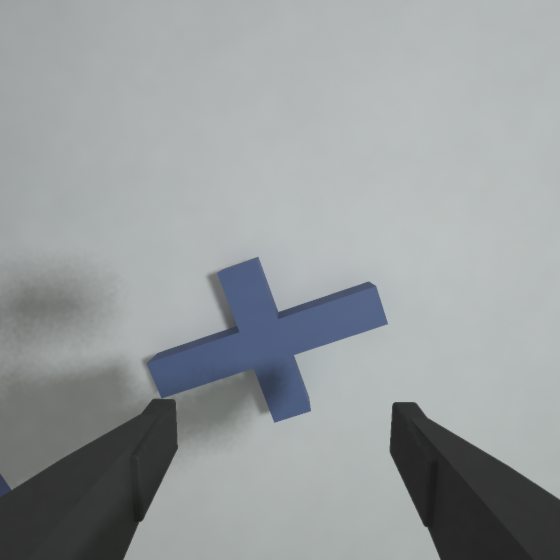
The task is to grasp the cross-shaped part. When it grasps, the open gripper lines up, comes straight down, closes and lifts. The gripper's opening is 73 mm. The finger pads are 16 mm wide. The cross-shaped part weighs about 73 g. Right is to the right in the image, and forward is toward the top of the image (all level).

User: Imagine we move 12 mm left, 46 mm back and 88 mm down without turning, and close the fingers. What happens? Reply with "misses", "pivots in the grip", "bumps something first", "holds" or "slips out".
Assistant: holds

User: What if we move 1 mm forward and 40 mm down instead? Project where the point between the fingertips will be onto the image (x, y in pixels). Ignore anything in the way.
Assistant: (283, 372)

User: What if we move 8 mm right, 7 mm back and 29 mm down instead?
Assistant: (302, 401)
